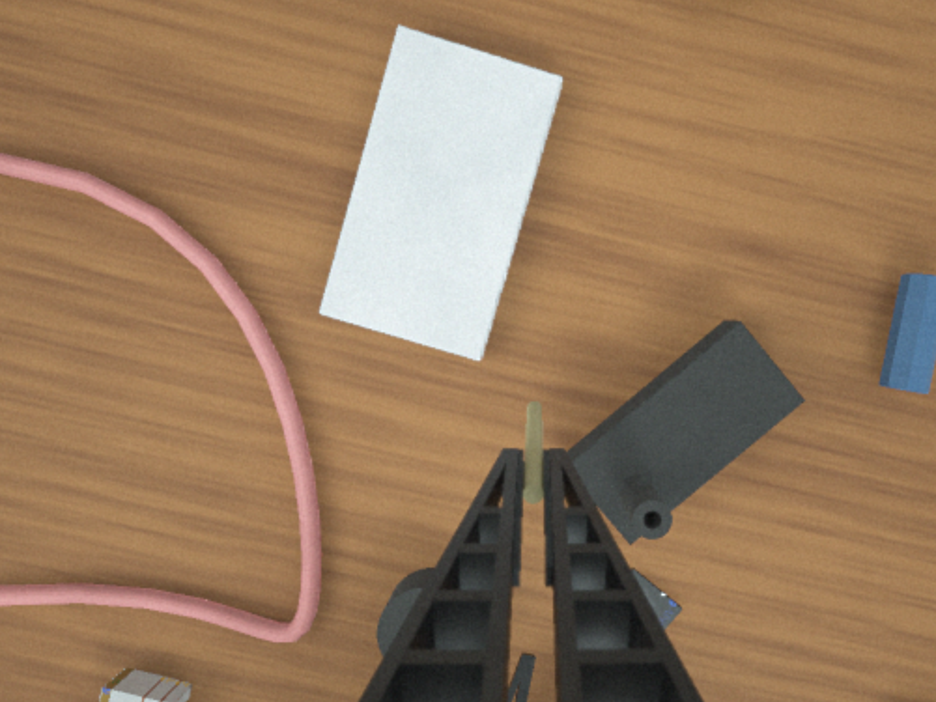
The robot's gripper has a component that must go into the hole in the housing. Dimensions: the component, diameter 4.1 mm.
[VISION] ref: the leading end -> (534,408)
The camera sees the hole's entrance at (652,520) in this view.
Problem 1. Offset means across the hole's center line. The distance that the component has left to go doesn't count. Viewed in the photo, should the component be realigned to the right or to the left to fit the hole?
Right

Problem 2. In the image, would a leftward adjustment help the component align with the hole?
No

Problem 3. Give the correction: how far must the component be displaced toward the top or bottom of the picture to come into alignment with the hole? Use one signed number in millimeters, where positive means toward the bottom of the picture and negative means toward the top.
+34.4 mm

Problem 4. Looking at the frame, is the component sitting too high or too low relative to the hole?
Too high

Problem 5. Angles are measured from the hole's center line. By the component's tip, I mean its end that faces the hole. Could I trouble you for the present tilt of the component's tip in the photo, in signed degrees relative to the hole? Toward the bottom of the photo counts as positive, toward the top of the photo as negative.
-10°

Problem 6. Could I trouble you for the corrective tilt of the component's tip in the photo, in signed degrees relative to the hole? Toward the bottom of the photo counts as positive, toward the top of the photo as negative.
+10°
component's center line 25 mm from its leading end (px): (534,441)
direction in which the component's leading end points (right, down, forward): [-0.02, -0.25, 0.97]
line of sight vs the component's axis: 18°
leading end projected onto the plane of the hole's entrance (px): (534,403)
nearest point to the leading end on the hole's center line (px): (658,530)
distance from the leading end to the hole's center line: 48.6 mm
